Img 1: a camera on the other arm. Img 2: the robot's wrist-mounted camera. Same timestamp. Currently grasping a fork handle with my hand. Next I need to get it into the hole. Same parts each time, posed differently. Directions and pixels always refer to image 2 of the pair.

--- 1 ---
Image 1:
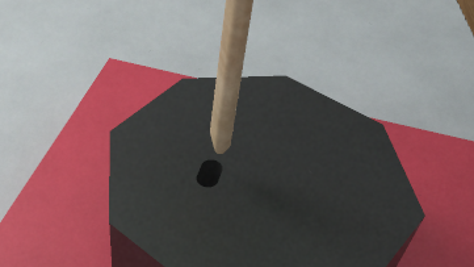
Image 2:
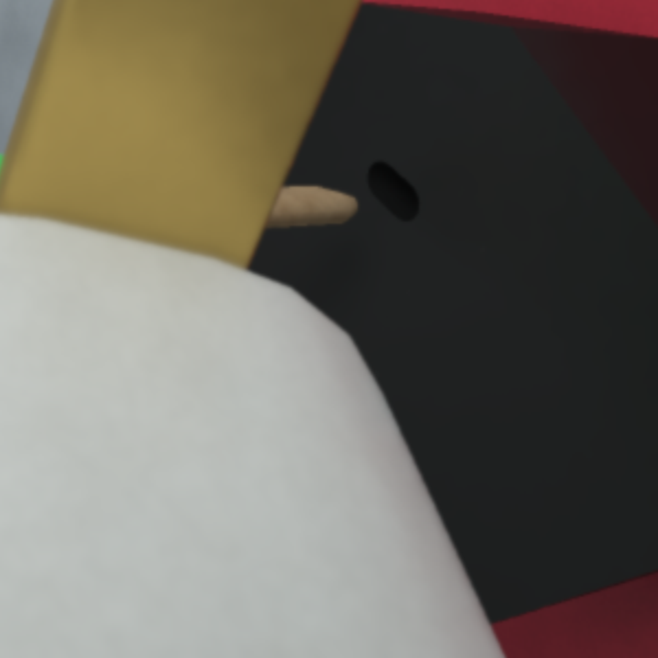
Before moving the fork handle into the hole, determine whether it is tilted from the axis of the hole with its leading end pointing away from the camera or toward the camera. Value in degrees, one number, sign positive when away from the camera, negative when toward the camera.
0.7
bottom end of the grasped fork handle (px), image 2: (343, 203)

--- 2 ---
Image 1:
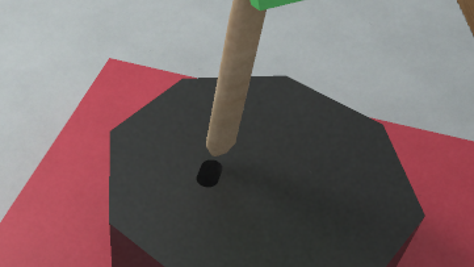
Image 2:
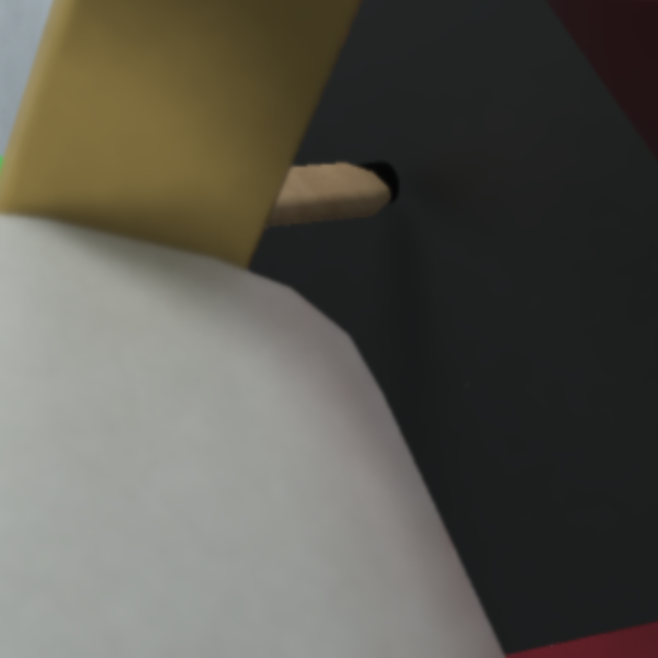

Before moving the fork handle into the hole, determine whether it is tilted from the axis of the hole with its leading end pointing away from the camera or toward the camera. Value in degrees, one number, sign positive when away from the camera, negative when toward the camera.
0.3

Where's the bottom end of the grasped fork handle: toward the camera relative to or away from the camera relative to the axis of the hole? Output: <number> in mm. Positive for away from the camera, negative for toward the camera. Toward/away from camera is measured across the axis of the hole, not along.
-5.9
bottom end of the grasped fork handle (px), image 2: (377, 187)
